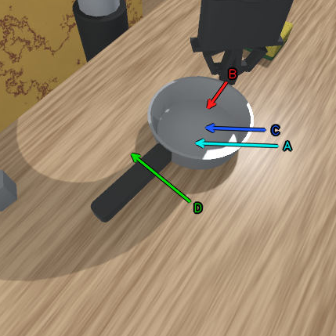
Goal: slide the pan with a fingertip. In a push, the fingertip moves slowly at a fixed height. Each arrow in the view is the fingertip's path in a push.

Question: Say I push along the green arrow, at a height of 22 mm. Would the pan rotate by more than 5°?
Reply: Yes.
